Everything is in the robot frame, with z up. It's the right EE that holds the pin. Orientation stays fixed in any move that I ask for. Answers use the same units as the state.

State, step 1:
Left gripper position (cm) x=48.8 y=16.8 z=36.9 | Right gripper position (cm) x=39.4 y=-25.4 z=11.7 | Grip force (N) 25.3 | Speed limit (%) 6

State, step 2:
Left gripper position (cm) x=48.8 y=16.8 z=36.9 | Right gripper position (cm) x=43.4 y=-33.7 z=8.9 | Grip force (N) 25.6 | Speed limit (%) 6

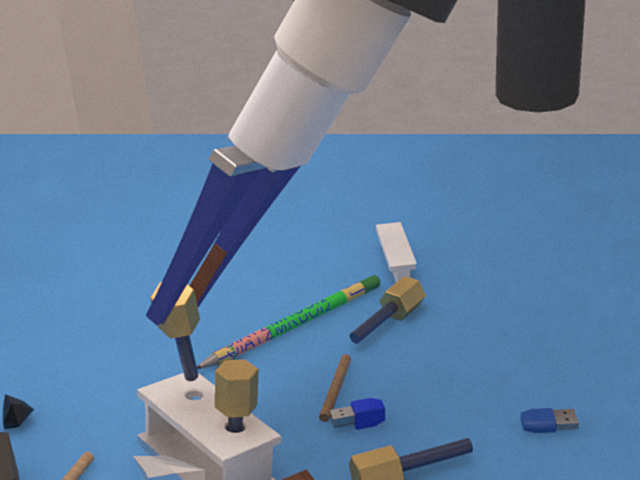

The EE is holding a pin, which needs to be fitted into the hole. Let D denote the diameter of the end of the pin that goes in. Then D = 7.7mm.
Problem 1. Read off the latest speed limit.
6%

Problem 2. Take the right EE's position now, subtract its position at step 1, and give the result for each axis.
x=4.0 y=-8.3 z=-2.8

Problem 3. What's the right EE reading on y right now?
-33.7
